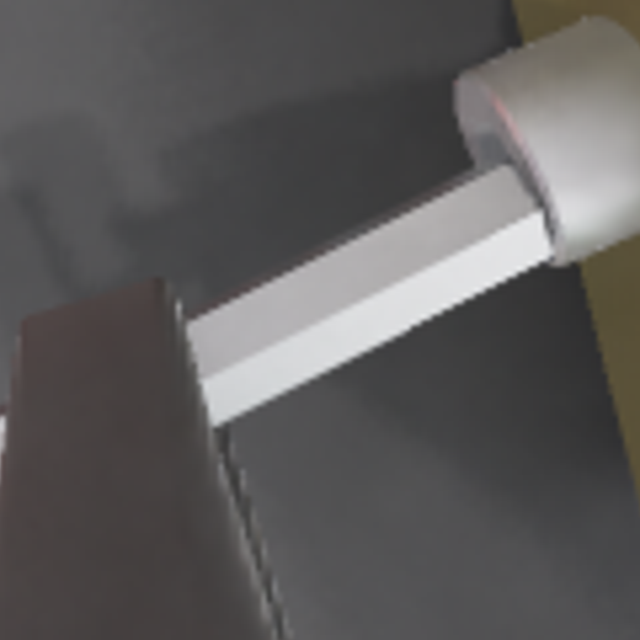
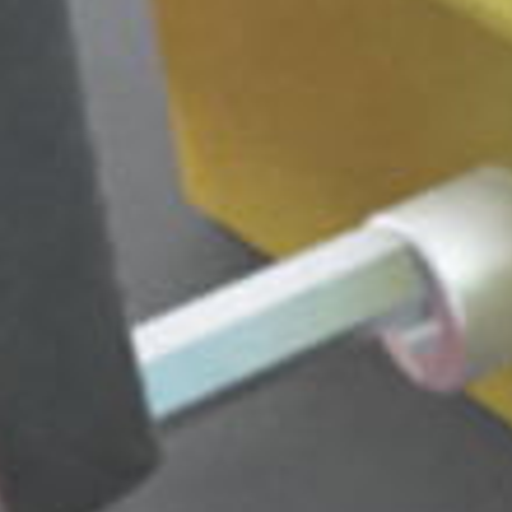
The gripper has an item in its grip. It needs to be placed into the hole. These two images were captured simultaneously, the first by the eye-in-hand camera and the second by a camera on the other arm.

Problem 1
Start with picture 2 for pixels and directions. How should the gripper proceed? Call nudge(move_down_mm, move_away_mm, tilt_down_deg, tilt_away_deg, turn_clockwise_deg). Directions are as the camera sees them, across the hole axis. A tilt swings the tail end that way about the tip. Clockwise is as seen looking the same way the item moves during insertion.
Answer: nudge(2.7, 2.2, 1, 3, -1)
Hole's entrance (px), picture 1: (503, 171)
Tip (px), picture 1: (525, 204)
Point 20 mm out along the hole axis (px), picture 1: (204, 299)
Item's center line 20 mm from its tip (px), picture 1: (227, 354)
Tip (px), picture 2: (399, 268)
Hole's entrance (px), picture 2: (408, 308)
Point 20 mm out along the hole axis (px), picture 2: (135, 443)
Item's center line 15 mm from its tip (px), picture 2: (198, 360)
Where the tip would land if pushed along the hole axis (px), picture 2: (403, 266)
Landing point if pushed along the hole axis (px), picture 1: (530, 202)
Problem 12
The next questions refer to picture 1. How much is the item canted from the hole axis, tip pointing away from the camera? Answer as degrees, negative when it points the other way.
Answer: +1
